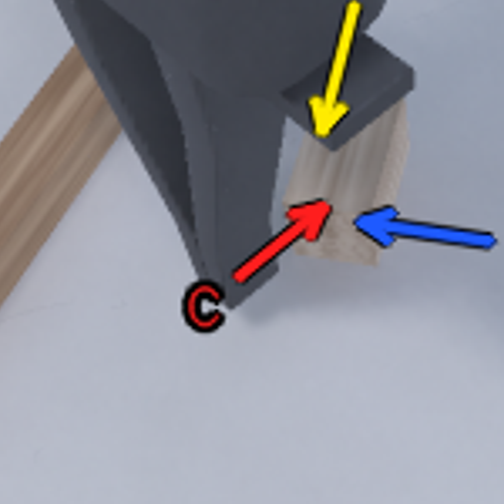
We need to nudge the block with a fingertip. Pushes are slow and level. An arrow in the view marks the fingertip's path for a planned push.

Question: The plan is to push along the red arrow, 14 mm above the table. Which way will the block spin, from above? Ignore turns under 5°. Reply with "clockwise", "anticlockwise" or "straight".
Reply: straight
